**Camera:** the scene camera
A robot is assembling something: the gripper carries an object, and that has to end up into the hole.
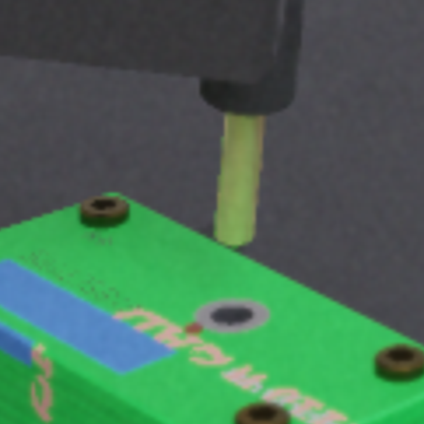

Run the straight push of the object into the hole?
No. Swing the object's tail end 4 deg to the left and 10 deg away from the viewer, pivoting on its tip. Then slide it straight in.
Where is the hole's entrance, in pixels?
(232, 315)
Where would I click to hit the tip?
(233, 238)
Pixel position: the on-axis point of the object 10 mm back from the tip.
(241, 157)
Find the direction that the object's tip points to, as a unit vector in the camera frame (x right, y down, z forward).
[-0.16, 0.90, 0.41]
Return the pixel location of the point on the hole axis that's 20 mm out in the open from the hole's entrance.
(231, 137)
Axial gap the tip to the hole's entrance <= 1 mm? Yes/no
No
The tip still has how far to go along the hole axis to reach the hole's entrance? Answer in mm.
9 mm
